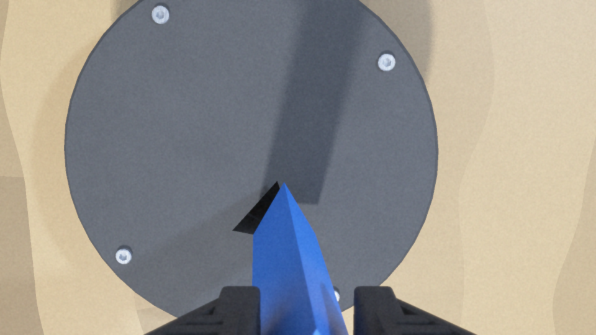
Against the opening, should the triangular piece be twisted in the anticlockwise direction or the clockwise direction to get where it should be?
clockwise
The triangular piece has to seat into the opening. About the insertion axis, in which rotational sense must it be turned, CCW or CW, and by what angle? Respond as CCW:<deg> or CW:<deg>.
CW:12
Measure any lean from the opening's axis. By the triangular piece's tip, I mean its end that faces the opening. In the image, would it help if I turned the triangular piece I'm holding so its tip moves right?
Yes
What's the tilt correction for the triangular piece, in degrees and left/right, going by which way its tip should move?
5° right
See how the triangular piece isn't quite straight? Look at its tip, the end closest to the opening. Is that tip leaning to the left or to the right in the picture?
Left
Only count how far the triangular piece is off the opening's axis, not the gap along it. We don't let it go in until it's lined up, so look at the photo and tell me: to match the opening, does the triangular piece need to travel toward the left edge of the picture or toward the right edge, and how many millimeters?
Toward the left edge, 4.7 mm
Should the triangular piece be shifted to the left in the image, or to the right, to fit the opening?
It should be shifted to the left.
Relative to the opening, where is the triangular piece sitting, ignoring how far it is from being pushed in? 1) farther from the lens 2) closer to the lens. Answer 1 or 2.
2
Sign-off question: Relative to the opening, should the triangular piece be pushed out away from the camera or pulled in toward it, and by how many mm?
Out away from the camera, 3.9 mm
